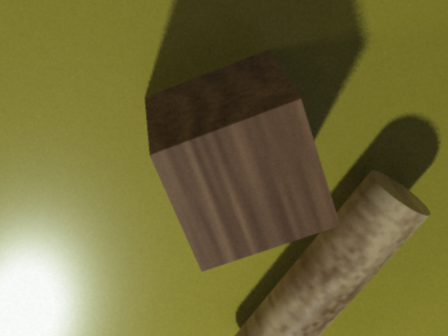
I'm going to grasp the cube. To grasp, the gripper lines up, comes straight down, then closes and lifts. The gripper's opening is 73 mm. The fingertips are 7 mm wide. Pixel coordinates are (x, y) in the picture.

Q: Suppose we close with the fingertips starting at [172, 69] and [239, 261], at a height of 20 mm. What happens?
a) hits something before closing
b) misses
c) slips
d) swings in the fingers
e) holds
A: e
